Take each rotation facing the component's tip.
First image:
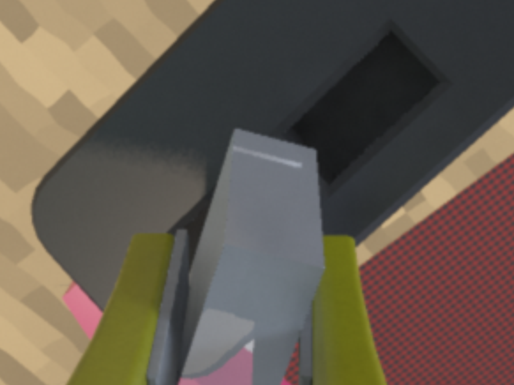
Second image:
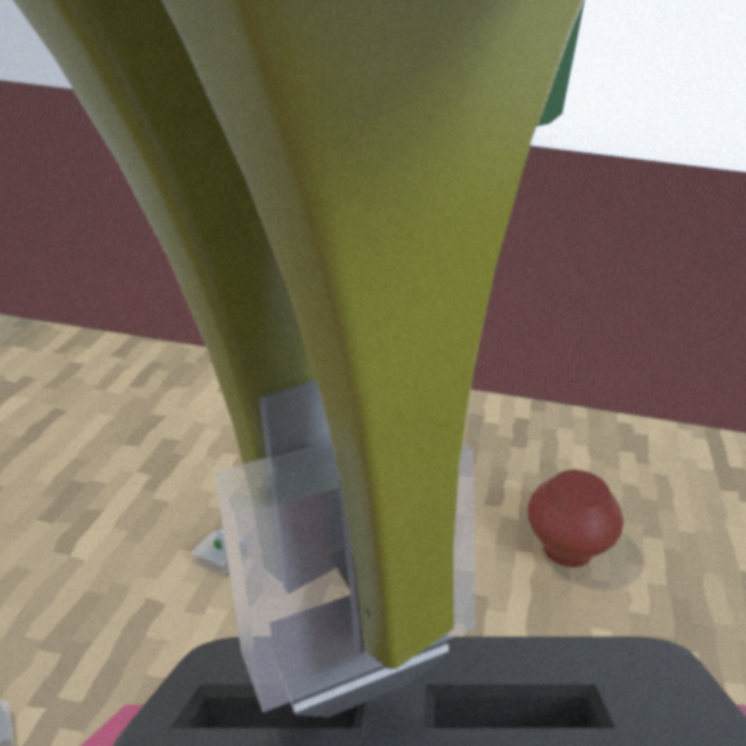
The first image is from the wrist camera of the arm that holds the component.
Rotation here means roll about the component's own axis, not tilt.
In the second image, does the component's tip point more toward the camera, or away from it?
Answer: Away
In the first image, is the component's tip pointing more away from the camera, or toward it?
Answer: Away
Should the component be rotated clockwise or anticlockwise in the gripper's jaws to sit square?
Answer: Clockwise
